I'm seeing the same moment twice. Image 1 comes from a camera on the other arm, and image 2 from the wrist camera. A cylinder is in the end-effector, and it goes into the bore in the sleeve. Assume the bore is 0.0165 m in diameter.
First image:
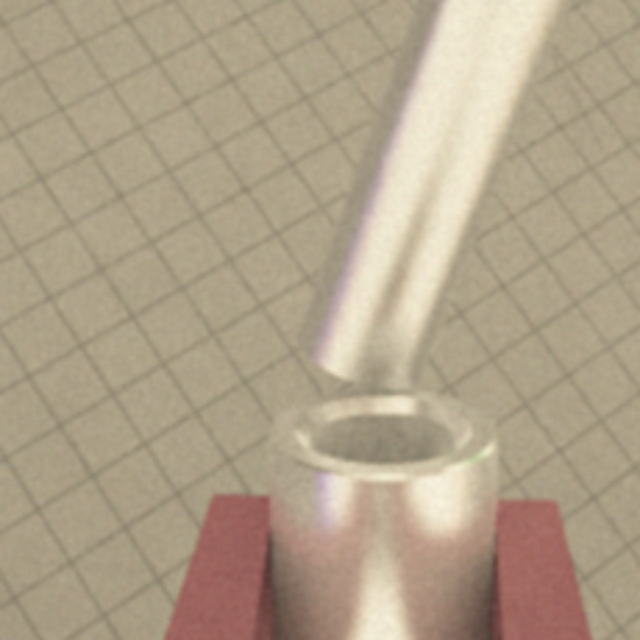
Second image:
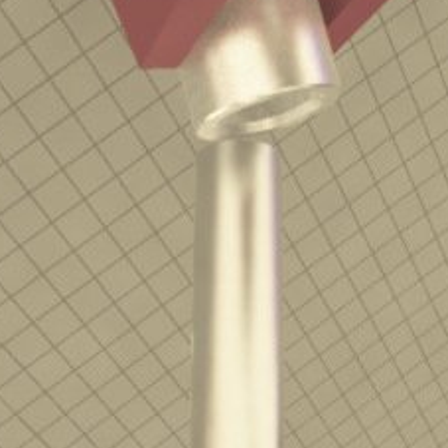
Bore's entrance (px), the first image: (383,428)
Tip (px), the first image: (358,356)
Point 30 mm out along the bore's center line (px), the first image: (384,157)
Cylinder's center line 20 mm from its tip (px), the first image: (415,205)
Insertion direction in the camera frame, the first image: [0.00, 0.96, 0.28]
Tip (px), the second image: (238,159)
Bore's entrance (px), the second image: (268,115)
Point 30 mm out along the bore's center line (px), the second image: (315,292)
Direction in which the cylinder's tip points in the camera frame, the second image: [0.01, -0.96, 0.26]
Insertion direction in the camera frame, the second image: [-0.25, -0.97, 0.04]
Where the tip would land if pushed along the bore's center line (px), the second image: (234,144)
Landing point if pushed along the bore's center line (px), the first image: (358,378)
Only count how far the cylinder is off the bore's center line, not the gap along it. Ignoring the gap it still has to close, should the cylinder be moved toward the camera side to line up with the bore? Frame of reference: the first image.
Yes
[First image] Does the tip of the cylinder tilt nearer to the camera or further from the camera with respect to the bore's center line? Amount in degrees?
3 degrees further
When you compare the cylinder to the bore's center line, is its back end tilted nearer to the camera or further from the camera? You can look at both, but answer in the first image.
Nearer
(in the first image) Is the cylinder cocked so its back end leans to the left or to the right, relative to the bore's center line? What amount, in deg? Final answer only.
19 degrees right
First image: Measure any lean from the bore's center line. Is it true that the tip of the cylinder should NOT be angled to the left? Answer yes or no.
yes
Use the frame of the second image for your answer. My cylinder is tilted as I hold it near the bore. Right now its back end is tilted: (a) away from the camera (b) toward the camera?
b
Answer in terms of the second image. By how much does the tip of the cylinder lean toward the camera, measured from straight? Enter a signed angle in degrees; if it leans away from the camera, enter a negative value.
-14°
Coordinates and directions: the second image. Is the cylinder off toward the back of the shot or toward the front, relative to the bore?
Toward the back
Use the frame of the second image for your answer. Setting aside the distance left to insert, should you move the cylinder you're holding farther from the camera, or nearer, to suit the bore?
Nearer
